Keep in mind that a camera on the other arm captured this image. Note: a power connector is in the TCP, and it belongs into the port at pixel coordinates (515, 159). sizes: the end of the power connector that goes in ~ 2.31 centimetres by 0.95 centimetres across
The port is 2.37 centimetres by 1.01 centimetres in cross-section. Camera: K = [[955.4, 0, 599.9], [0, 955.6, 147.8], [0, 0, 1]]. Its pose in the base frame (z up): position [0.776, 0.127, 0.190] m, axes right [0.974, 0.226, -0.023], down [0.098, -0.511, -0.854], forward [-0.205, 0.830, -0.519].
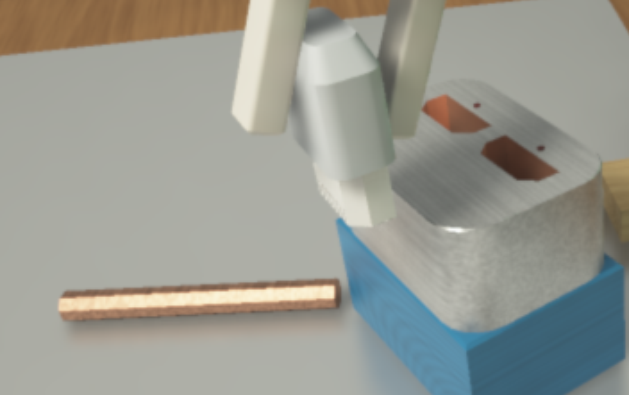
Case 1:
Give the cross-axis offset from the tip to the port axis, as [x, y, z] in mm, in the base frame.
[24.9, 35.9, 0.0]
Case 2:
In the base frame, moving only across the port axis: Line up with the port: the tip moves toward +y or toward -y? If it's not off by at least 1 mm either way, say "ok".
+y
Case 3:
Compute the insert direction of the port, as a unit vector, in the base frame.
[0.00, 0.00, -1.00]
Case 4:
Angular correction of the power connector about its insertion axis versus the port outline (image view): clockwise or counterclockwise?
counterclockwise
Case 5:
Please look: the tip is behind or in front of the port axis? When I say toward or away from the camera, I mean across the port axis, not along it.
in front
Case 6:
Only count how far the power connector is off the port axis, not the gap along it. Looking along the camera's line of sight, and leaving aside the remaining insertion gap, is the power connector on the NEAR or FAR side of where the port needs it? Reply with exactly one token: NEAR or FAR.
NEAR
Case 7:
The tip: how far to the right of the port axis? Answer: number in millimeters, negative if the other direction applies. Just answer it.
-37.8
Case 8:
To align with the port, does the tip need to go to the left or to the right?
right
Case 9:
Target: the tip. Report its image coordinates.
[354, 201]
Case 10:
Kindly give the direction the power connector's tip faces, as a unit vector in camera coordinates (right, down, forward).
[0.04, 0.85, 0.52]
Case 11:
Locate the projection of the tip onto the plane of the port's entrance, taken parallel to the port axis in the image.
[360, 232]
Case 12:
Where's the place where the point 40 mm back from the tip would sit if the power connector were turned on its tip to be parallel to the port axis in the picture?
[322, 33]
